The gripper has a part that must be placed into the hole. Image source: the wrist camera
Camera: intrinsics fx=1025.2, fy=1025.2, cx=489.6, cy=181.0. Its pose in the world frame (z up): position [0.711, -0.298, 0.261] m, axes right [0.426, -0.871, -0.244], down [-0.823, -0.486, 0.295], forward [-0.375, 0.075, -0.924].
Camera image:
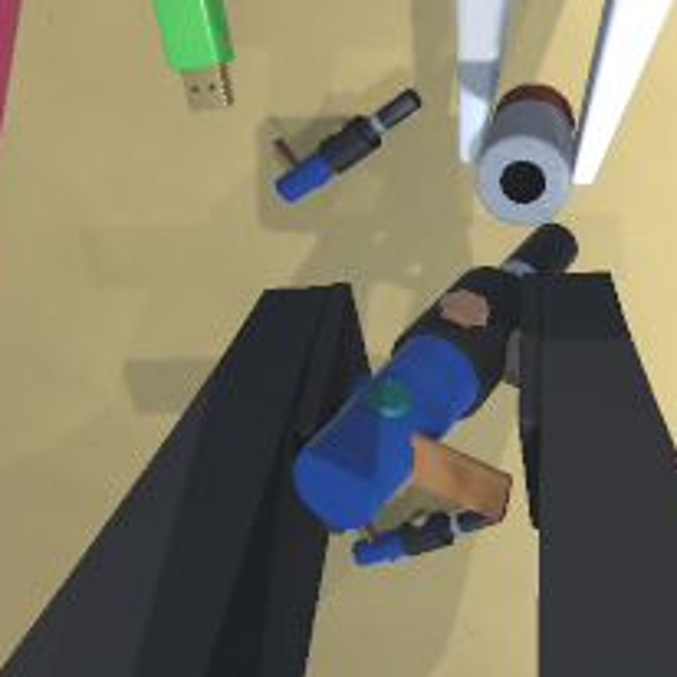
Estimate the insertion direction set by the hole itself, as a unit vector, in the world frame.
[-0.03, 0.16, -0.99]
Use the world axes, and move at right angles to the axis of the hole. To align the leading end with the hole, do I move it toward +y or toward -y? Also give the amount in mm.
+y, 5.4 mm
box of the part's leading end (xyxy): [532, 221, 578, 266]
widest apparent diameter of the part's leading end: 50 px
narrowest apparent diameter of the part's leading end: 41 px
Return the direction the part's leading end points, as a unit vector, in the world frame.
[0.18, -0.14, -0.97]
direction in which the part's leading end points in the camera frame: [0.43, -0.37, 0.82]
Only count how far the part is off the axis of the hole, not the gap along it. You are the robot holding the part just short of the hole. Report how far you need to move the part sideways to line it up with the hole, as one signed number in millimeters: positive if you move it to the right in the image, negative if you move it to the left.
-5.3 mm
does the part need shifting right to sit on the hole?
no
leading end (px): (555, 244)
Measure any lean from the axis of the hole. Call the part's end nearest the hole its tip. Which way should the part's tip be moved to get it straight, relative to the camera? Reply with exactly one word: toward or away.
away
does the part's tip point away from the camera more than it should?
no
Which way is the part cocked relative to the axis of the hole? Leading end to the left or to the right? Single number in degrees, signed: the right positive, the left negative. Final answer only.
20
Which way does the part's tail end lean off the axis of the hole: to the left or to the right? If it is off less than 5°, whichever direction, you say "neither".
left
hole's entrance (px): (522, 182)
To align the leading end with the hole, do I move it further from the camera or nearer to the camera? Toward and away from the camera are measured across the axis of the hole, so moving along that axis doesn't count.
nearer
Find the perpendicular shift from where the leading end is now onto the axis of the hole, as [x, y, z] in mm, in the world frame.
[-0.5, 5.4, 0.9]
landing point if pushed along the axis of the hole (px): (559, 196)
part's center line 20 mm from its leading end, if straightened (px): (549, 320)
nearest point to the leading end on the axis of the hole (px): (514, 228)
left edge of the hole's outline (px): (500, 179)
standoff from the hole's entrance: 16.4 mm
